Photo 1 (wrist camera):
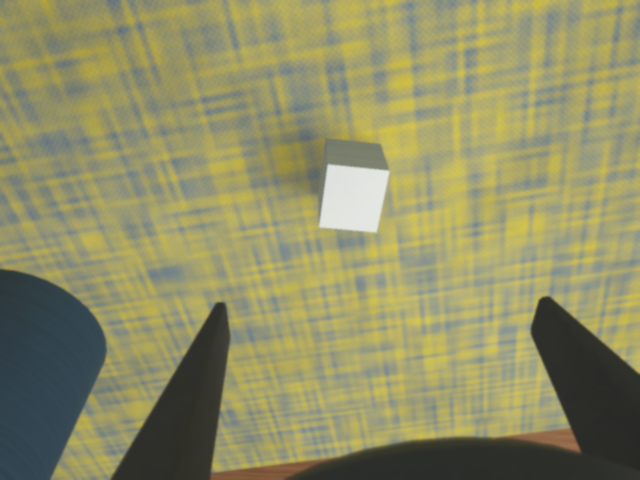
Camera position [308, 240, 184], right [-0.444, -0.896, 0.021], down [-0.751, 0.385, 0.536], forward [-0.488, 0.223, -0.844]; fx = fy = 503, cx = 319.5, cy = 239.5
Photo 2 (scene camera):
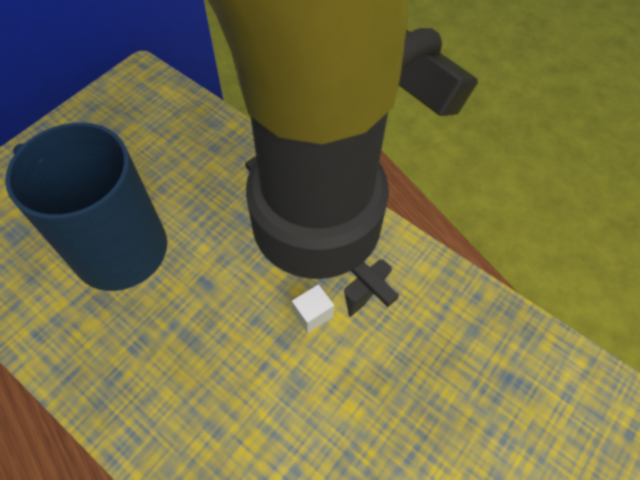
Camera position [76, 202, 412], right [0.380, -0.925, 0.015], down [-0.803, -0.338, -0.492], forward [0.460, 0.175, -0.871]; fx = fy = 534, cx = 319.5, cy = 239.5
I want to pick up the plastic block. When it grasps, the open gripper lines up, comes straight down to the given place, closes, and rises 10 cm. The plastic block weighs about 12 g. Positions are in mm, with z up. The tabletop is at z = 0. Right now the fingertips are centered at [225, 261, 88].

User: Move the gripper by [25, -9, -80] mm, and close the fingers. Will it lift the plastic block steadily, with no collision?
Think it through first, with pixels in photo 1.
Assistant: Open fingertips: [242, 111] and [457, 109]
Their height above the table: 8 mm
Way in: clear.
Between the pads: nothing. They close 7 mm to the side of it.
Answer: No
